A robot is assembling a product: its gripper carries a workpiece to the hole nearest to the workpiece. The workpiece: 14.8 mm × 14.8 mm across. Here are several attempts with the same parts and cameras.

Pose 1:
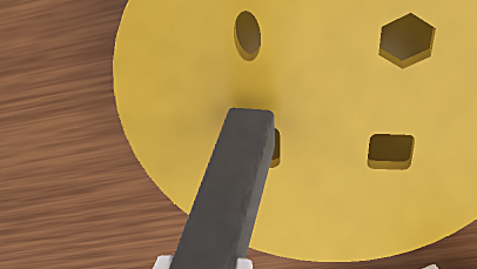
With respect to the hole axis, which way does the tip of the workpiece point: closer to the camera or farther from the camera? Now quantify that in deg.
Farther, 2°
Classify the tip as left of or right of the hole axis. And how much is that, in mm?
Left, 2 mm
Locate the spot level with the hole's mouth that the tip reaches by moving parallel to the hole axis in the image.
[253, 117]

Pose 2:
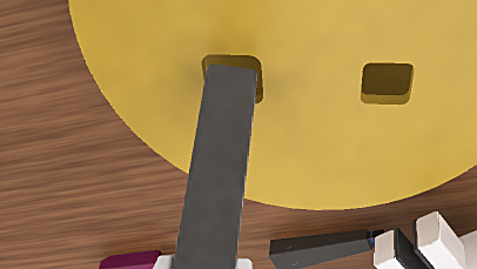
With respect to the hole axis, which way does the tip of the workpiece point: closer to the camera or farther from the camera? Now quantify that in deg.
Closer, 8°
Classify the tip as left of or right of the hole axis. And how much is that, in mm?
0 mm
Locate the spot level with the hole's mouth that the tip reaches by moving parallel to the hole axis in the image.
[232, 78]

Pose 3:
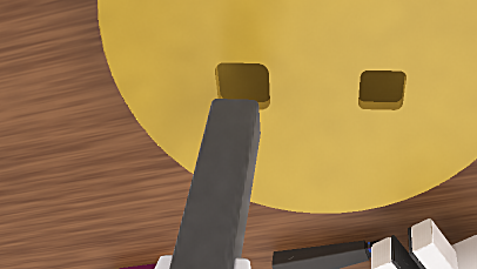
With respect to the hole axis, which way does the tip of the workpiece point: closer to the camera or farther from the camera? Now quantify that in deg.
0°
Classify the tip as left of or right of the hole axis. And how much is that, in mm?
0 mm
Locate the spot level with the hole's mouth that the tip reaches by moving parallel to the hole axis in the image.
[243, 87]

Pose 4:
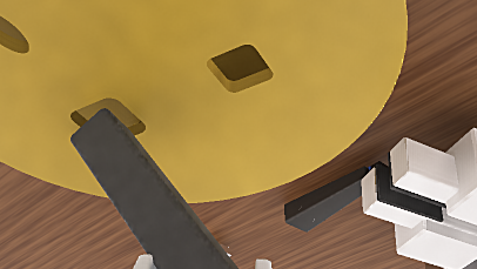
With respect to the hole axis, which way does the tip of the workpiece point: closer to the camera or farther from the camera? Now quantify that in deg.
Farther, 22°
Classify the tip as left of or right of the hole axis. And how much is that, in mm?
Left, 2 mm
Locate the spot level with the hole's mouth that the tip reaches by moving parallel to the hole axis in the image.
[102, 125]

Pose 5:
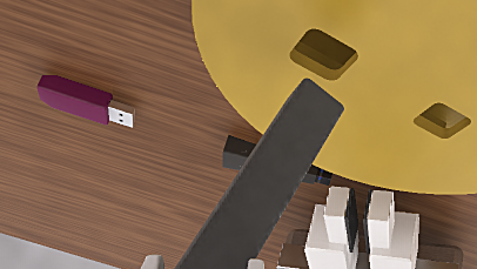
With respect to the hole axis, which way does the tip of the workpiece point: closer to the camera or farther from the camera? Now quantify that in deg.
Farther, 5°
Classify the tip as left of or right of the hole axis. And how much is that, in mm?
Right, 1 mm
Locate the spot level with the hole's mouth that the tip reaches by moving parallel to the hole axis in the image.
[328, 55]

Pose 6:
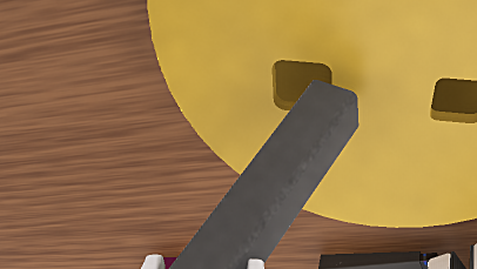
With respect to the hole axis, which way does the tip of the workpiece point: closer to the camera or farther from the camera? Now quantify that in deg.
Closer, 13°
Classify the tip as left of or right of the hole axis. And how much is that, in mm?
Right, 11 mm
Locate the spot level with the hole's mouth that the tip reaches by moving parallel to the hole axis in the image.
[338, 90]
